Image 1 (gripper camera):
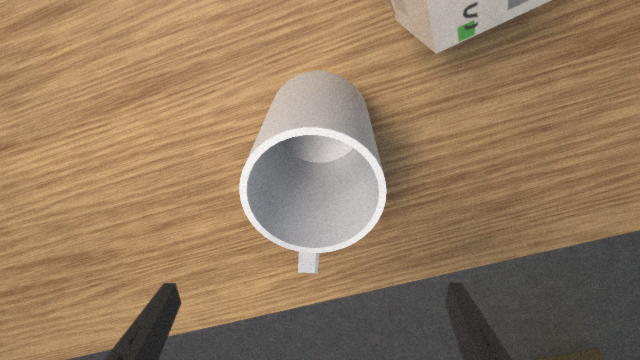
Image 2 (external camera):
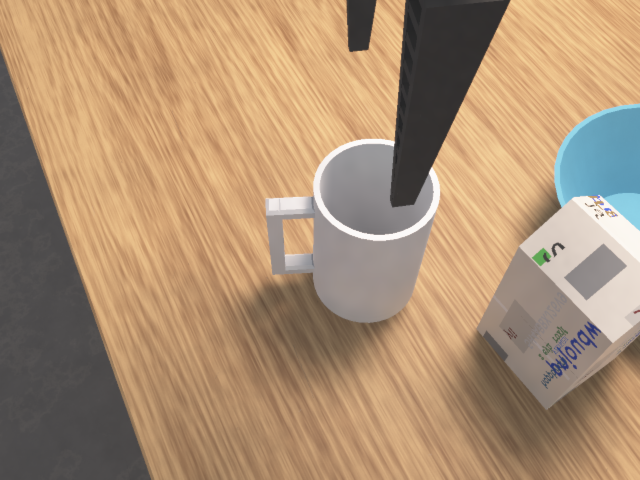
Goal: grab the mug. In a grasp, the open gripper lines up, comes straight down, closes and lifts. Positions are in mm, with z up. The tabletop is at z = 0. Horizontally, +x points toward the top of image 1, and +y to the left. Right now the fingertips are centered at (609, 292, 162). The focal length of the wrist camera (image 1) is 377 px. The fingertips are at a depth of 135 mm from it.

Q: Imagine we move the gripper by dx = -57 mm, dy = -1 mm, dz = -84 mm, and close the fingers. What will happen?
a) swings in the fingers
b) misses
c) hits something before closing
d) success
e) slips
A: d
